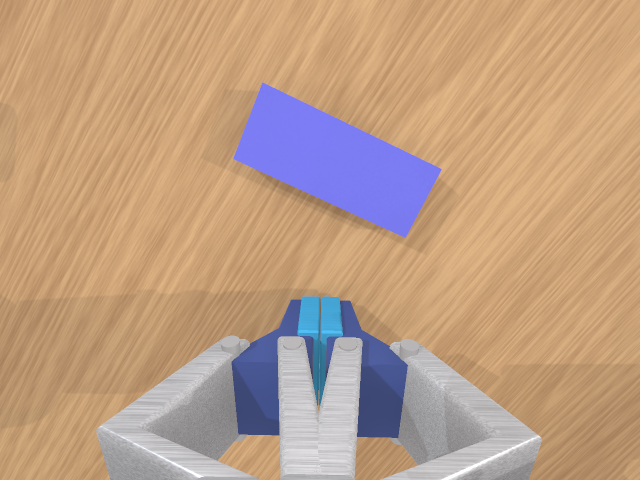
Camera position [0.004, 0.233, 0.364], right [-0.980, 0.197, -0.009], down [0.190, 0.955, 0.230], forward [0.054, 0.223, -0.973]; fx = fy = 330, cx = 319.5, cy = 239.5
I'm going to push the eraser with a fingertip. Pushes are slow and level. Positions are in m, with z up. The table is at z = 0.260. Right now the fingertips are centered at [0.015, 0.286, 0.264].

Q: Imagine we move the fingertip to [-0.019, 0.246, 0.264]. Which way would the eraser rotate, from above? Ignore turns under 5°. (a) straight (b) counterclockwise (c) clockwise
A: b

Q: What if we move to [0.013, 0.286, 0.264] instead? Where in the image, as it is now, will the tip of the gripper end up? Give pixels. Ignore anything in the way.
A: [327, 329]

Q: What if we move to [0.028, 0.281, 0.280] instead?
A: [272, 347]

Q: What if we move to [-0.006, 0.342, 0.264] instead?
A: [405, 455]
